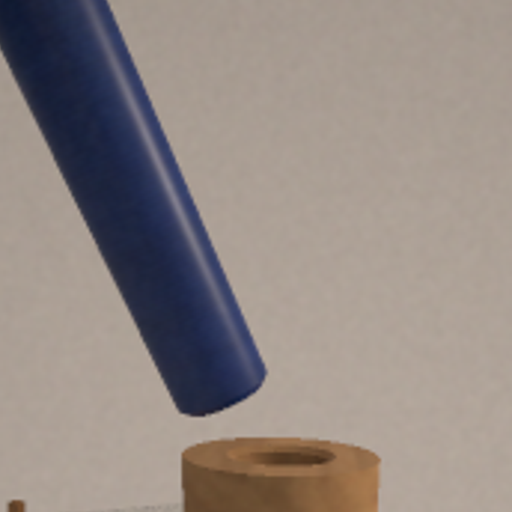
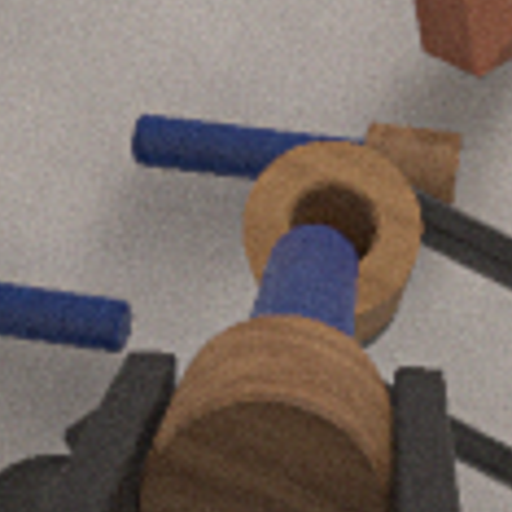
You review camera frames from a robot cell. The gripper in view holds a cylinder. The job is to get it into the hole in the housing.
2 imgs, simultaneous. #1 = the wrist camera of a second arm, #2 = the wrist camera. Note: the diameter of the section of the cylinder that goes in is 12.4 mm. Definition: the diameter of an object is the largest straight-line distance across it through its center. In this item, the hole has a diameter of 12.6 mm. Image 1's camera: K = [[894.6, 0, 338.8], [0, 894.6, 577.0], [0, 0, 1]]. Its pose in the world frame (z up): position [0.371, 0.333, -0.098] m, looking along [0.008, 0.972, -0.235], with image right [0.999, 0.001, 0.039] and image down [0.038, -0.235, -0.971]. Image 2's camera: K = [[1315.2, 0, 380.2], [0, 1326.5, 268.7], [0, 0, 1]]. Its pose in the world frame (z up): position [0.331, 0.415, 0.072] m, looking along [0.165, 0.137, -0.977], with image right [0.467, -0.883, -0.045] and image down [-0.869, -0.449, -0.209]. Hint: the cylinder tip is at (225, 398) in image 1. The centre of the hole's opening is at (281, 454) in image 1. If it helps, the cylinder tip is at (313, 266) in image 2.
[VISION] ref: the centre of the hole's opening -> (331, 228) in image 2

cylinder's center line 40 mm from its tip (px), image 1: (68, 57)
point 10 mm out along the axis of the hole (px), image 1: (283, 376)
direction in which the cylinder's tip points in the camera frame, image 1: [0.36, 0.82, 0.45]
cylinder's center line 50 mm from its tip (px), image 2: (286, 401)
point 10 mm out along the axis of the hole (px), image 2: (331, 213)
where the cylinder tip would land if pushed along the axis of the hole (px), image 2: (314, 275)
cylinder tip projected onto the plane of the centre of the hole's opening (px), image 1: (225, 453)
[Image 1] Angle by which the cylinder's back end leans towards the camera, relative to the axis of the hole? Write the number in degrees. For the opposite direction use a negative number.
8
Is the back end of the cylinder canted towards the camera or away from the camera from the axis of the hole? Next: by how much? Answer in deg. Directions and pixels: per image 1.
towards, 8°
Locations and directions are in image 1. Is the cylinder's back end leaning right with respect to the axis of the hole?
no
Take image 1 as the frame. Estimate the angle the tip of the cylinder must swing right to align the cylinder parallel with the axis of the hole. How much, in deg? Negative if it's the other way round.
-24
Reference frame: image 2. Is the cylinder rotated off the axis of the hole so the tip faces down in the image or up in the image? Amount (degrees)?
up, 25°
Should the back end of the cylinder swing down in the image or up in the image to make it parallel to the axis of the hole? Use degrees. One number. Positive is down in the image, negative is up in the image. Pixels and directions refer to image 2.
-25
